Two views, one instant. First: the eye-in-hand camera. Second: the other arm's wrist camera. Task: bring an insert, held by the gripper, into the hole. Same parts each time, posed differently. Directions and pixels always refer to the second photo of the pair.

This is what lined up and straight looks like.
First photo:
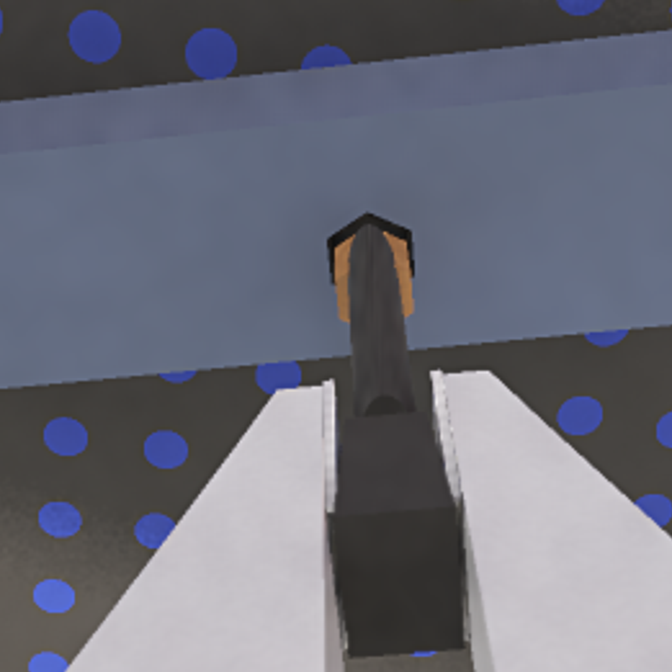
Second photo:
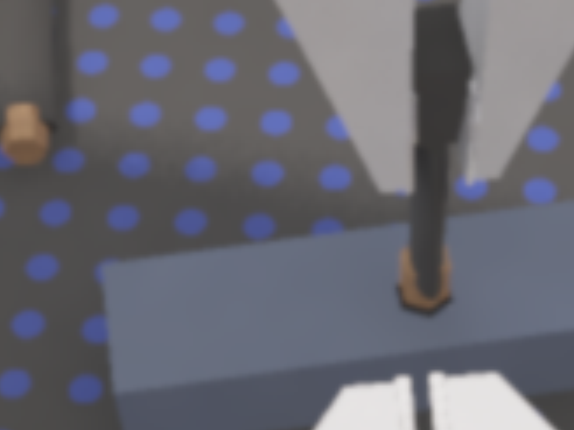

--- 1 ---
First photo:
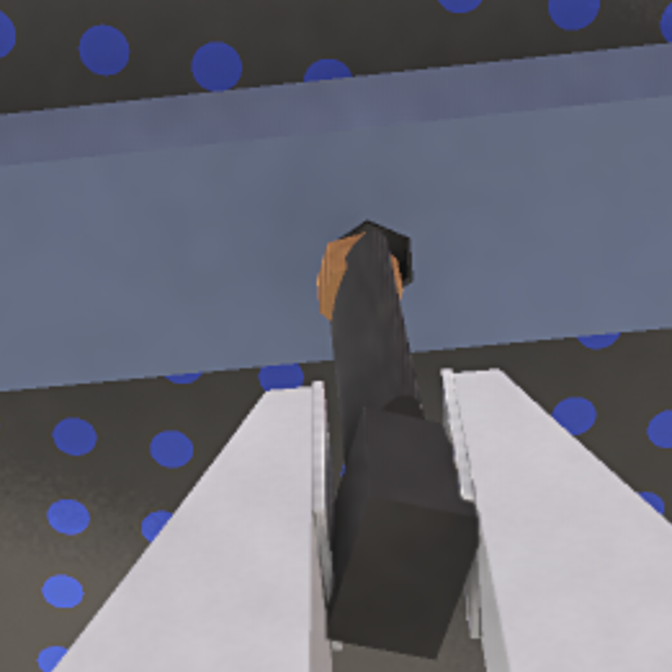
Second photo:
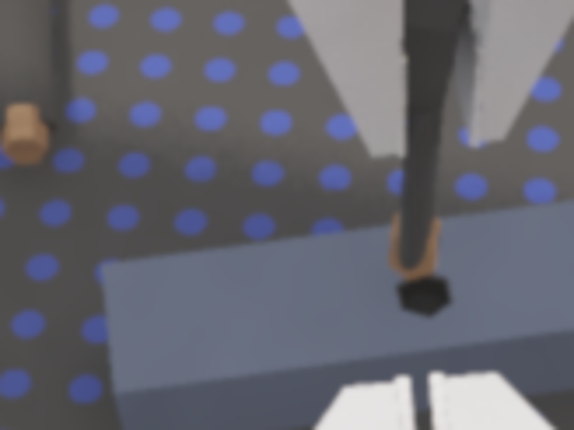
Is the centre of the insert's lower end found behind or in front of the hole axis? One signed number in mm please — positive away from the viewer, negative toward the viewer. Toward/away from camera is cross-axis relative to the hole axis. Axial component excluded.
2
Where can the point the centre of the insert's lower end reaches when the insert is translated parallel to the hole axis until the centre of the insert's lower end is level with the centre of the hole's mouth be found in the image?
(412, 283)

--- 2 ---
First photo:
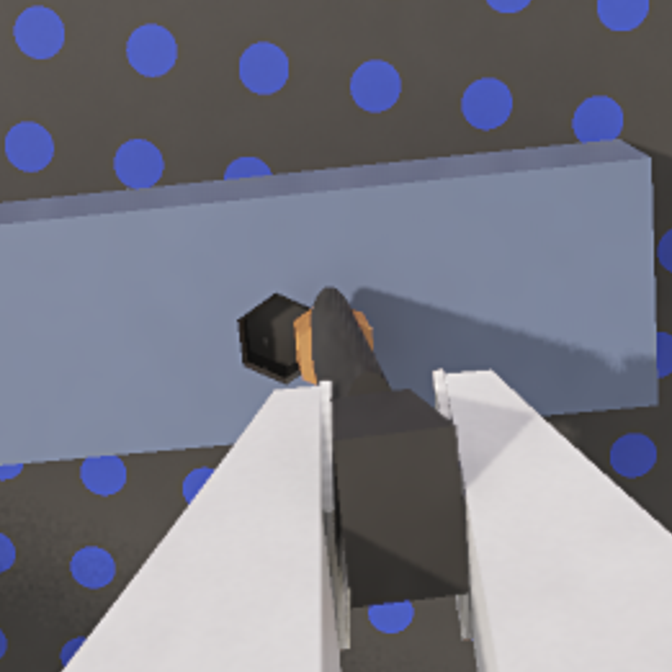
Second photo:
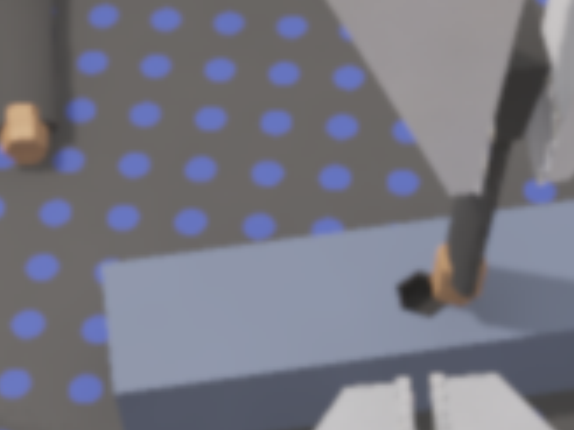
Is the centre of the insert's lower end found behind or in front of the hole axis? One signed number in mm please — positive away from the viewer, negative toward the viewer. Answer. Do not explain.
1
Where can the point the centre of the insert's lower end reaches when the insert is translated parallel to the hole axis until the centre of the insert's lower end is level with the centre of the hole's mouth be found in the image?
(455, 289)

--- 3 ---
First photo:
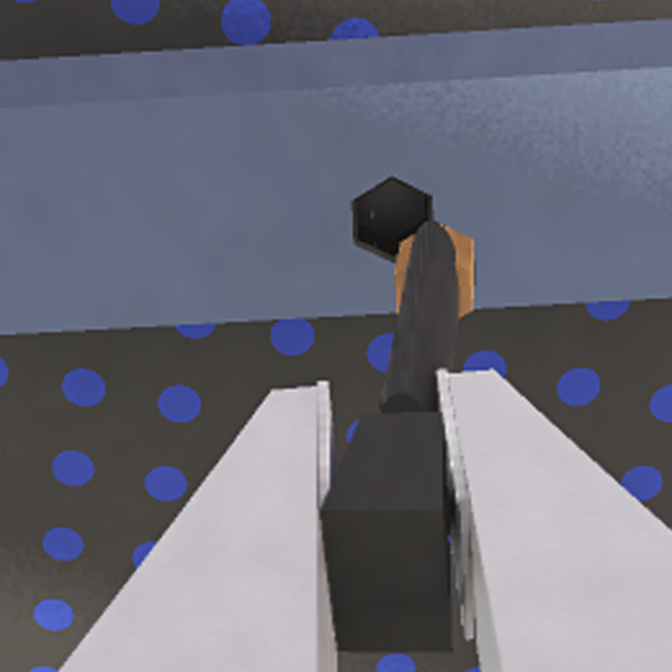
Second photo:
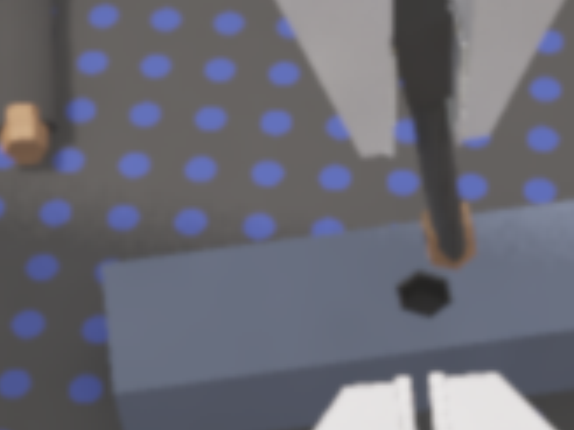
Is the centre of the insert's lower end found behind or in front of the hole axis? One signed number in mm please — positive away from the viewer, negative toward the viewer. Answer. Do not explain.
1
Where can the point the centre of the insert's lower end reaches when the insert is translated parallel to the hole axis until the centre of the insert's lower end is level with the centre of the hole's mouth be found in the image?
(449, 290)

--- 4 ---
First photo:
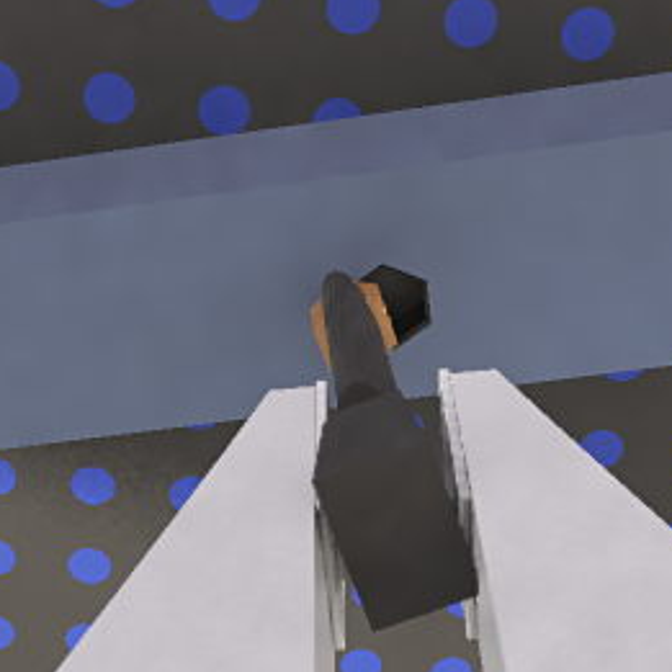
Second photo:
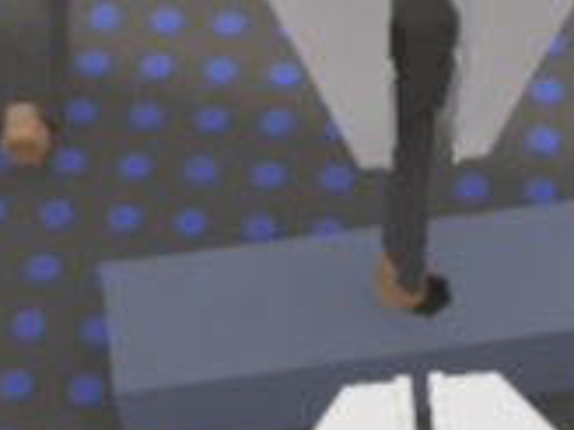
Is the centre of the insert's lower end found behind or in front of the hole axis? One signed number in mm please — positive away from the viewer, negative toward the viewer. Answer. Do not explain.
-1
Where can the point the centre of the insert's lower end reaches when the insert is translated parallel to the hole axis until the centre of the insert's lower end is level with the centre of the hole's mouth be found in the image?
(400, 295)
